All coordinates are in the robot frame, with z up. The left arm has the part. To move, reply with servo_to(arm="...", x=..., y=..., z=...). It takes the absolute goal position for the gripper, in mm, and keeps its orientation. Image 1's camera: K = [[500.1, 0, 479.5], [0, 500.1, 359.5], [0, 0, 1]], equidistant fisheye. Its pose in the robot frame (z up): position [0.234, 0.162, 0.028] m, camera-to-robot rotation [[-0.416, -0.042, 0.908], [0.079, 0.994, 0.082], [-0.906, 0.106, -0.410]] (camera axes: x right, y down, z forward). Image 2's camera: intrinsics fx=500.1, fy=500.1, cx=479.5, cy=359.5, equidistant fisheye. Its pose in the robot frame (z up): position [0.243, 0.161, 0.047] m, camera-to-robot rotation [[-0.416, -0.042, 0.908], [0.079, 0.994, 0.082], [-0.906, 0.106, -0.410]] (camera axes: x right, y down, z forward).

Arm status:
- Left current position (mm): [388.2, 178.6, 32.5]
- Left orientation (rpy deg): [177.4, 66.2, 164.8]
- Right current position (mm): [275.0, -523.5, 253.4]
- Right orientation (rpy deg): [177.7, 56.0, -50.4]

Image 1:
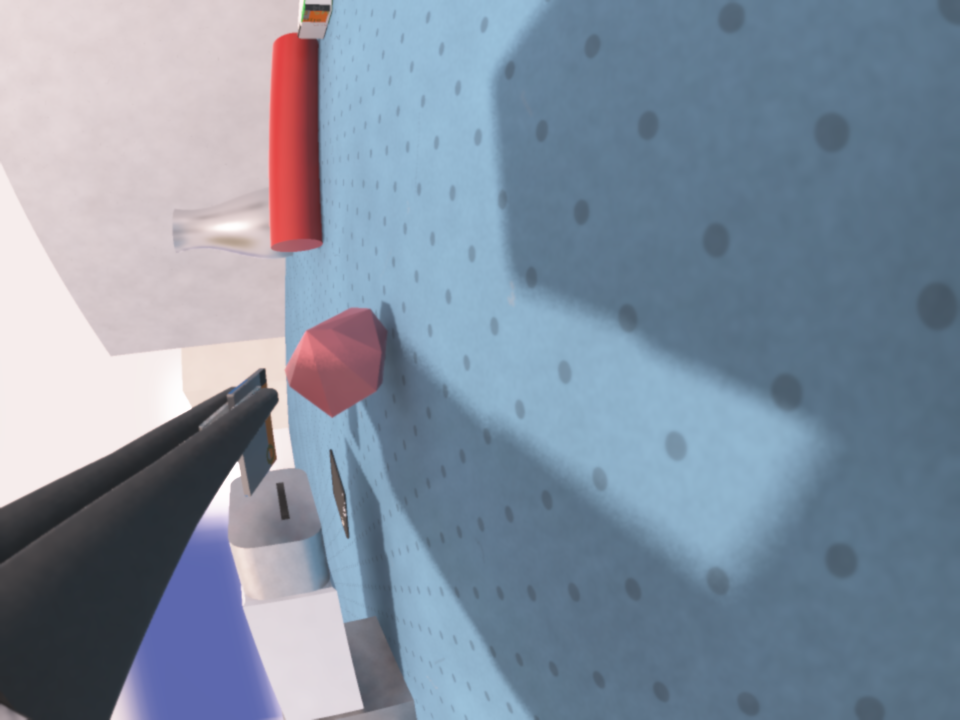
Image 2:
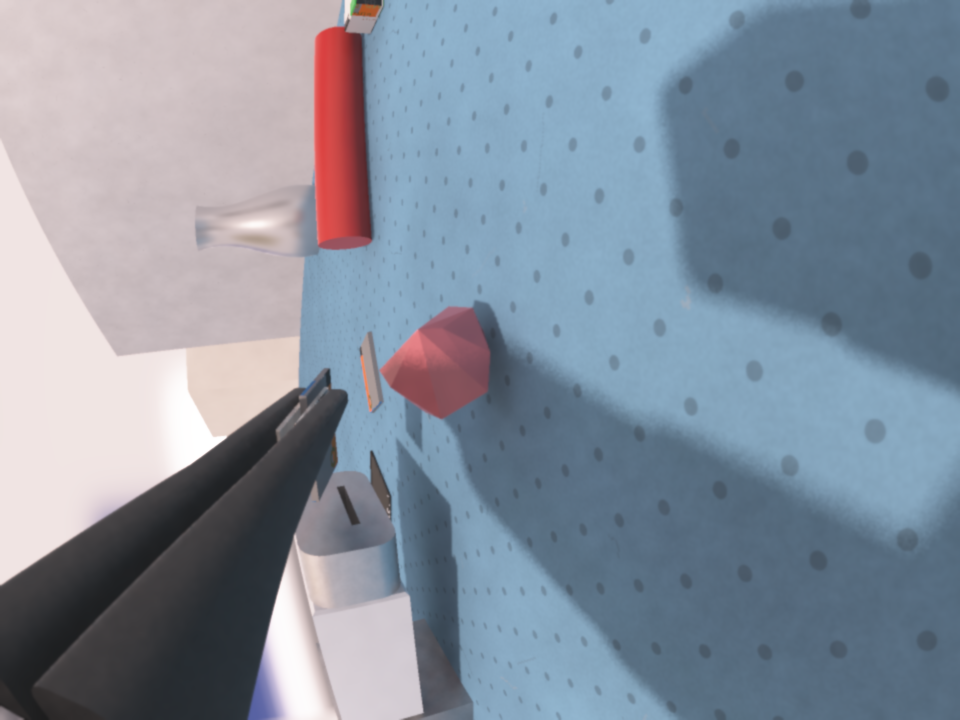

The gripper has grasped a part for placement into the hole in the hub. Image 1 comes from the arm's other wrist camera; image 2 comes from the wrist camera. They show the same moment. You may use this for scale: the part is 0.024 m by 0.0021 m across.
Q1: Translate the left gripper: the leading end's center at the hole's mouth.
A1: servo_to(arm="left", x=386.1, y=186.3, z=27.2)
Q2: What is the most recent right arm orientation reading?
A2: [177.7, 56.0, -50.4]
